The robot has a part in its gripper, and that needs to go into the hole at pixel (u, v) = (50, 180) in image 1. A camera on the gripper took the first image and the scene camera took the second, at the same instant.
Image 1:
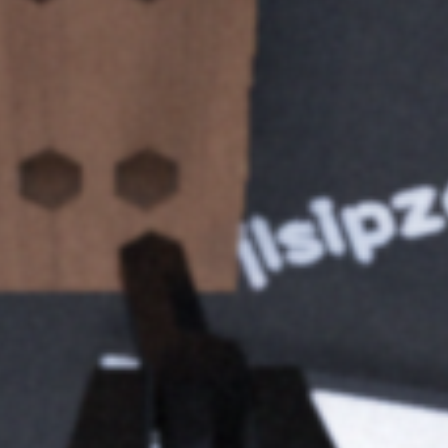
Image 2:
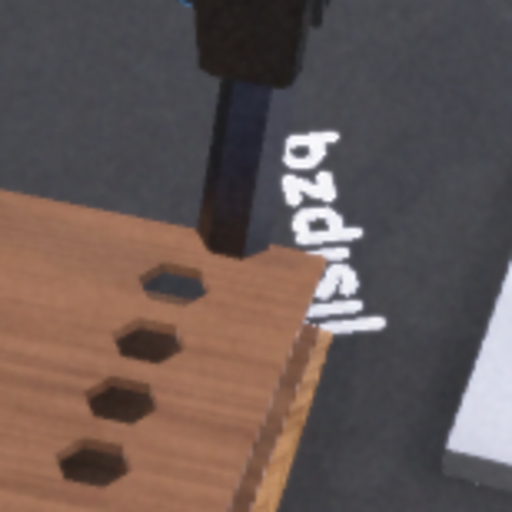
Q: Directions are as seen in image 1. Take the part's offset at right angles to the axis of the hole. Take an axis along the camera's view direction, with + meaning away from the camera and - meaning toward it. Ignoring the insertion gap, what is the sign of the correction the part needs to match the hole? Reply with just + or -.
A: -

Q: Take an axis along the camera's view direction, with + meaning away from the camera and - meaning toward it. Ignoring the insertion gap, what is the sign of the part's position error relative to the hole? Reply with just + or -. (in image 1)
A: +

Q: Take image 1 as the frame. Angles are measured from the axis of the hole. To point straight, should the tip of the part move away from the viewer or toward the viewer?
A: away

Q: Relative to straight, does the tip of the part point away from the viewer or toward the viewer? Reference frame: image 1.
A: toward

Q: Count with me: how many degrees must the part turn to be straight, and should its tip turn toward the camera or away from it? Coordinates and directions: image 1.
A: 3 degrees, away from the camera.

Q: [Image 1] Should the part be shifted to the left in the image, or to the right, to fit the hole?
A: It should be shifted to the left.

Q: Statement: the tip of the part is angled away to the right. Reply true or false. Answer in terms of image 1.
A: false
